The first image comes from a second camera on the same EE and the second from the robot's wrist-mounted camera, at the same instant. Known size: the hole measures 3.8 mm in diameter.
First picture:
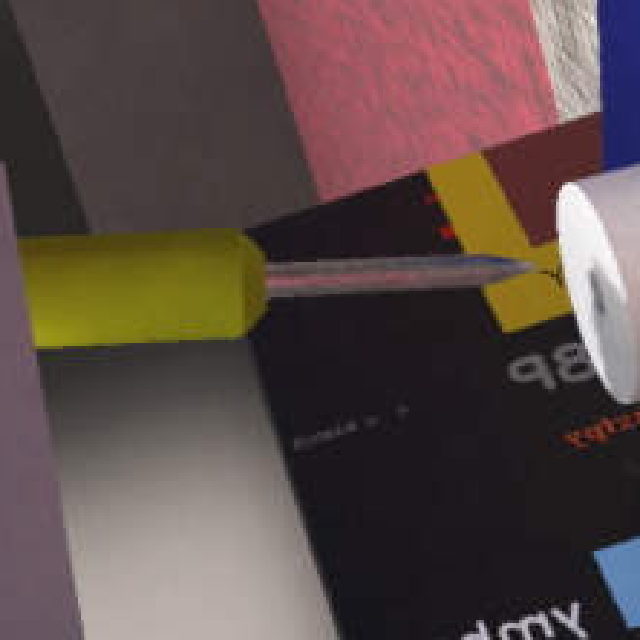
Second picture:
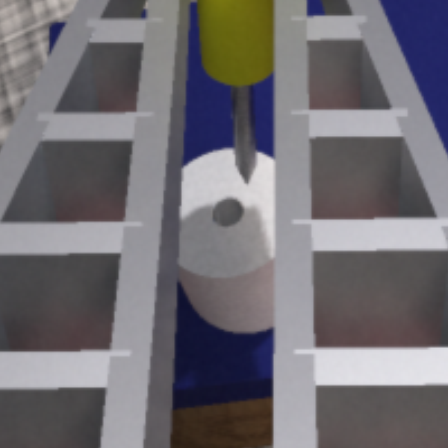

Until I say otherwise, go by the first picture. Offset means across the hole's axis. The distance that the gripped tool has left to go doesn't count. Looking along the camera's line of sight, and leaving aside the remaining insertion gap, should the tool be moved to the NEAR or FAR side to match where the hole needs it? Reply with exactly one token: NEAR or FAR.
FAR
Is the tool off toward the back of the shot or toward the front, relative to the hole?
Toward the front
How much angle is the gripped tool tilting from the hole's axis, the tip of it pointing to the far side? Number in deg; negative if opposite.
1
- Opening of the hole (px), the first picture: (595, 293)
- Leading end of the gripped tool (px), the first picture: (535, 267)
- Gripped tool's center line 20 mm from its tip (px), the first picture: (277, 280)
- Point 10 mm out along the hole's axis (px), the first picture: (470, 324)
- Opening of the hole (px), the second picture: (227, 211)
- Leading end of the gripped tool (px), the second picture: (247, 183)
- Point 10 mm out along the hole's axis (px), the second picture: (211, 170)
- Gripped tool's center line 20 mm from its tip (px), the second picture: (241, 74)
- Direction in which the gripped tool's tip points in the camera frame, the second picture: [0.02, 0.73, 0.68]
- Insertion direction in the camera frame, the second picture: [0.17, 0.62, 0.76]
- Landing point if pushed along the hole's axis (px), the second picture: (253, 200)
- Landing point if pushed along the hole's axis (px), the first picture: (589, 253)
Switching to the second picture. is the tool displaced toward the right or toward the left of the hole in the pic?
toward the right
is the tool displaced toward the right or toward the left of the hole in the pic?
toward the right
